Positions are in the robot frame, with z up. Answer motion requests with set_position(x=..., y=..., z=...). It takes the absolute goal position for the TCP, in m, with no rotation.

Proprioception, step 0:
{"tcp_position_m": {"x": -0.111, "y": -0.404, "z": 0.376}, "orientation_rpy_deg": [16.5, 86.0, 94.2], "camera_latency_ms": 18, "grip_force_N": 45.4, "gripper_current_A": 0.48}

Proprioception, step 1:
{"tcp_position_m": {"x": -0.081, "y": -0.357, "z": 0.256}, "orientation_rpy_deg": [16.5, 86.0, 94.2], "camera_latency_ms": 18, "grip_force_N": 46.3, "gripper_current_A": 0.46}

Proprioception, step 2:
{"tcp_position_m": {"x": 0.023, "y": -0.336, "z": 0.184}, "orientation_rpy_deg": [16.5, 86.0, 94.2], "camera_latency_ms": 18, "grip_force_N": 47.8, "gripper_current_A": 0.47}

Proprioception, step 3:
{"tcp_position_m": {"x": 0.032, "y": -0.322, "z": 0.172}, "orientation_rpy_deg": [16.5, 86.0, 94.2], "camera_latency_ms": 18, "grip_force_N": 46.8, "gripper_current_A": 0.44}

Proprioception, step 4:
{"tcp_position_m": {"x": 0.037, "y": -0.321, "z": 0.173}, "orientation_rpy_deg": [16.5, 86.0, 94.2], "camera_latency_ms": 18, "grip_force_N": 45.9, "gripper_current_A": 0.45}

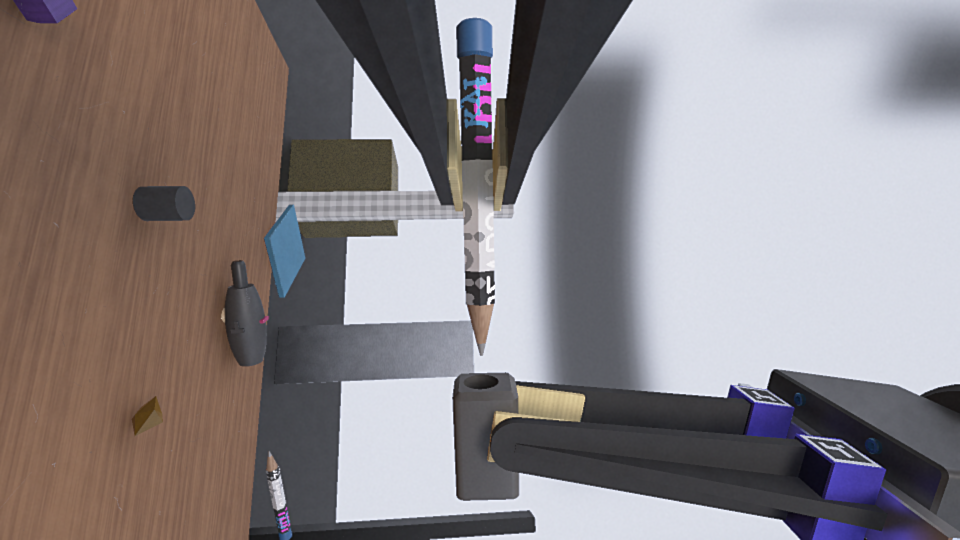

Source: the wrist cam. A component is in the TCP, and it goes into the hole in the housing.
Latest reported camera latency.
18 ms
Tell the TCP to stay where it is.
set_position(x=0.037, y=-0.321, z=0.173)
